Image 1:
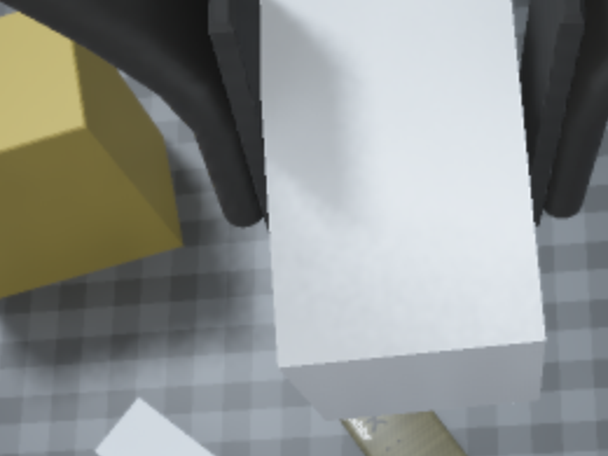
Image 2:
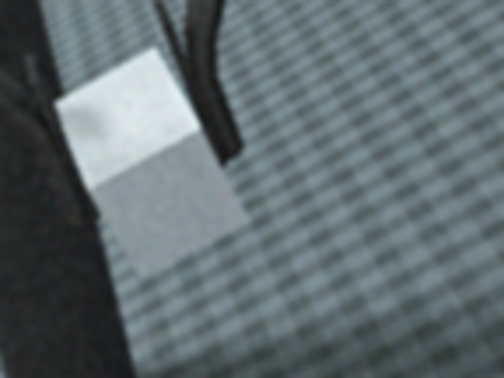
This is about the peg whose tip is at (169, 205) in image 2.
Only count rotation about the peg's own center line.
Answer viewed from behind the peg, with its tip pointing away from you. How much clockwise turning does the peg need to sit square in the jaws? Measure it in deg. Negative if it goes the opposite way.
-5
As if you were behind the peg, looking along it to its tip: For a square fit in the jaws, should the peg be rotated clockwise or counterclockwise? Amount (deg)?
Counterclockwise, 5°
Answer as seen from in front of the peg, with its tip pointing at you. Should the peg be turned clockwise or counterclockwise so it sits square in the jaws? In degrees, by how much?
Clockwise, 5°
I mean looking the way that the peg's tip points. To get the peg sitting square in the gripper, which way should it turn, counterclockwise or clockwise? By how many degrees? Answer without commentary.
Counterclockwise, 5°
